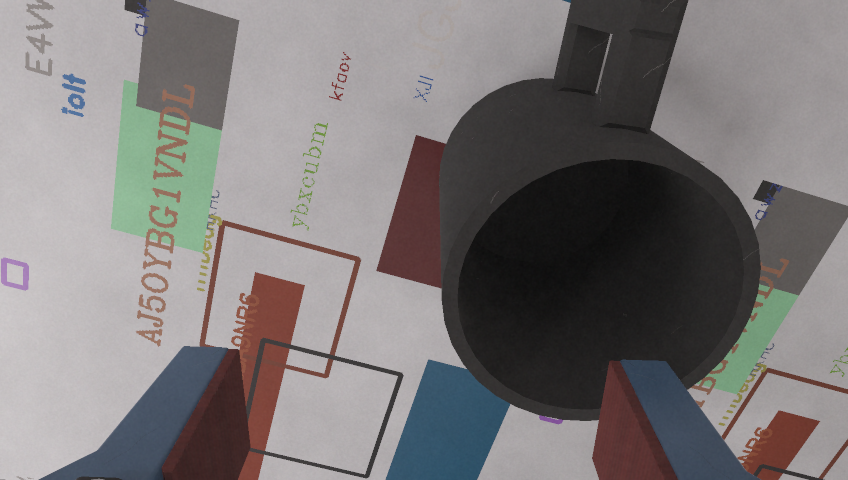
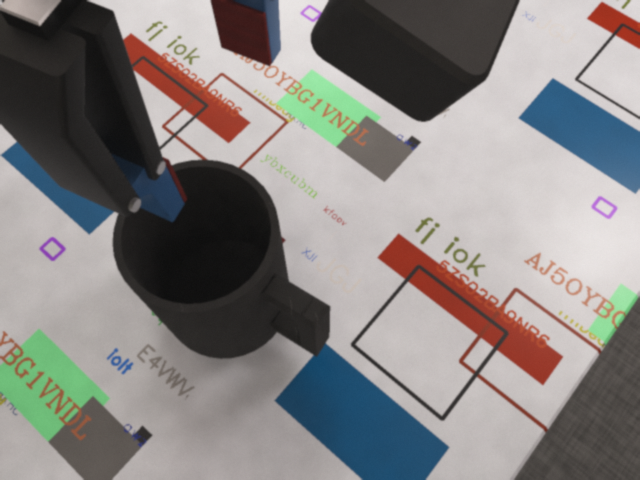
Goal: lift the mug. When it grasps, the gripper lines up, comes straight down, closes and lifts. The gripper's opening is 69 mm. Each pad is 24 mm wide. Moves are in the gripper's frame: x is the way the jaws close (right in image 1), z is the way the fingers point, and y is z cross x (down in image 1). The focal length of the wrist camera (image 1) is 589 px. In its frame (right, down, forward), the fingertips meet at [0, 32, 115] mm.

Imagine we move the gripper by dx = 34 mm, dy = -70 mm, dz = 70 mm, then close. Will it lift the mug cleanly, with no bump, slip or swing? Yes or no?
Yes

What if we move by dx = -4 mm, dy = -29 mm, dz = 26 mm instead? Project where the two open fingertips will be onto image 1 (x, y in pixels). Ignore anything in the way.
[250, 213] and [568, 223]

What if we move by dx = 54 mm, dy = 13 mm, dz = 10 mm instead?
[508, 426] and [823, 436]

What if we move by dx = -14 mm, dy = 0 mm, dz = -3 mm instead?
[167, 408] and [530, 419]

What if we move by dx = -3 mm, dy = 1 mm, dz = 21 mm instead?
[258, 343] and [561, 353]

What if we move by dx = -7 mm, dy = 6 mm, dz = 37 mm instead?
[264, 324] and [532, 332]
